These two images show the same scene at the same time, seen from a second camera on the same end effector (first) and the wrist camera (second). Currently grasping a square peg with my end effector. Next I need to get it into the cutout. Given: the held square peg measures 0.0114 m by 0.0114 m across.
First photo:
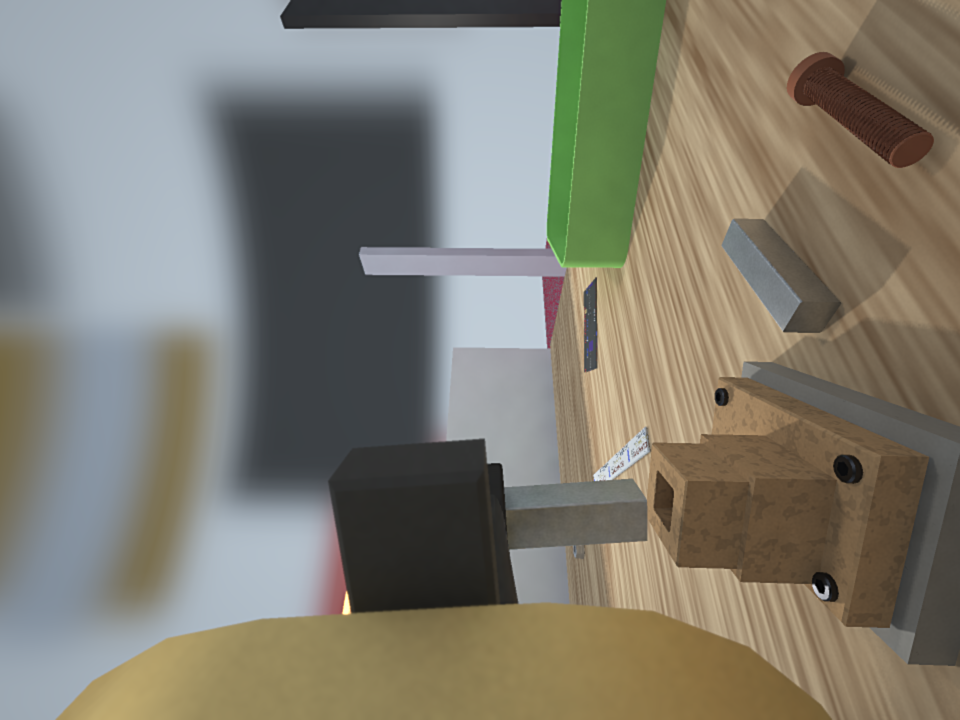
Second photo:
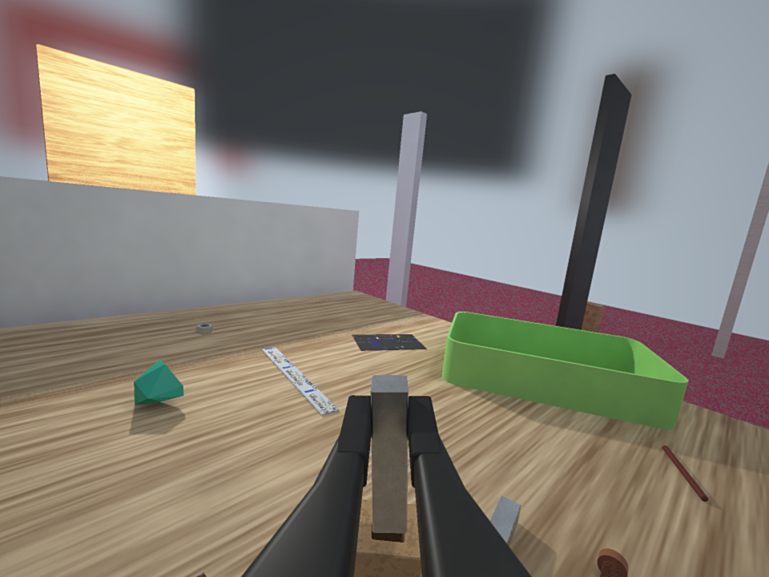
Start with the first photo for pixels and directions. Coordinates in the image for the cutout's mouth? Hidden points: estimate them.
x=663, y=500

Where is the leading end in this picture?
x=639, y=508

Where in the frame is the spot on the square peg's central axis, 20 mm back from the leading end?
x=560, y=513

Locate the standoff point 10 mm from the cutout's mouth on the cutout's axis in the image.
x=624, y=499

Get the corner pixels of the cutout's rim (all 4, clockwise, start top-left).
x=656, y=469, x=674, y=490, x=669, y=533, x=653, y=508

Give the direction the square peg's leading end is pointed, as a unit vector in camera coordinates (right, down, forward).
[1.00, -0.08, -0.04]

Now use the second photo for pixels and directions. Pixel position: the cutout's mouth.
x=388, y=526

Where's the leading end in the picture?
x=389, y=518

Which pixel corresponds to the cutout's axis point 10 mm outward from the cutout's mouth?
x=391, y=502

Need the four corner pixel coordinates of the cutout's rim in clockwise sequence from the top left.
x=373, y=511, x=404, y=514, x=405, y=542, x=371, y=539

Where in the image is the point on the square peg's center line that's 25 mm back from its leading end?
x=389, y=453

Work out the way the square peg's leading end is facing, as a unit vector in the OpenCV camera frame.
[0.01, 0.98, 0.20]

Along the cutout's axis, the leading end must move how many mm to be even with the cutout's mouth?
7.4 mm

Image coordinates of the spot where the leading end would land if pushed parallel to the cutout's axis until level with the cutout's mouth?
x=387, y=536

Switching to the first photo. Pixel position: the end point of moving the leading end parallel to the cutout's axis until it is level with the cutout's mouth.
x=669, y=509

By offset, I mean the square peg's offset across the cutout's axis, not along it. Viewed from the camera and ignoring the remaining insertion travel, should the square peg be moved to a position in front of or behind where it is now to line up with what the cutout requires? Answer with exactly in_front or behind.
behind

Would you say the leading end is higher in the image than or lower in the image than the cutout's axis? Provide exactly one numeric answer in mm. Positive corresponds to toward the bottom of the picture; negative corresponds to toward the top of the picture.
2.2

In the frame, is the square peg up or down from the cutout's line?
It's down from the line in the frame.

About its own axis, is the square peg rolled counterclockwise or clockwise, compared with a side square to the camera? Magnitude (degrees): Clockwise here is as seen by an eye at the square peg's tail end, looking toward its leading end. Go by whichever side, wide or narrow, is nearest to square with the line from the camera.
31.5° clockwise

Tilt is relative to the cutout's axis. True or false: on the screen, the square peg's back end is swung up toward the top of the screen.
False

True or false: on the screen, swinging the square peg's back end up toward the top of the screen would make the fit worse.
False

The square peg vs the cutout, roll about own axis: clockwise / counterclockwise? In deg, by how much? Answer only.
0.0°

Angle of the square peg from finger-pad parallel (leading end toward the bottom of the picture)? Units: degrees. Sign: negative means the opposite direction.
0.0

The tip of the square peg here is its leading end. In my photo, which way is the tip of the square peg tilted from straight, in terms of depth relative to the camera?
Toward the camera

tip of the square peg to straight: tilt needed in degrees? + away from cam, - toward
+2.5°
